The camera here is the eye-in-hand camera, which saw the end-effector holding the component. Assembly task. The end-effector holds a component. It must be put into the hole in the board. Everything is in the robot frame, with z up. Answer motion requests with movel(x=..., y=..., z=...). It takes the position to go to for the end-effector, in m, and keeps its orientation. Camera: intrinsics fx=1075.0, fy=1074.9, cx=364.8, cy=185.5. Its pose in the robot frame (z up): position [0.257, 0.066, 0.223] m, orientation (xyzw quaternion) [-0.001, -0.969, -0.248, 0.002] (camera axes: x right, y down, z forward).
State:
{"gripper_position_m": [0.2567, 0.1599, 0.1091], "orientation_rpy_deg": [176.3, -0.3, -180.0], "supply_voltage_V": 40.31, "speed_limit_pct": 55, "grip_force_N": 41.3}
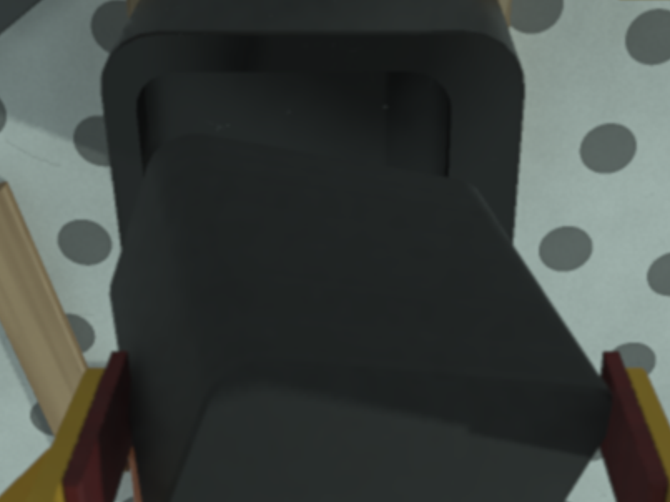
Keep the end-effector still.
movel(x=0.2567, y=0.1599, z=0.1091)
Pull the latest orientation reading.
[176.3, -0.3, -180.0]
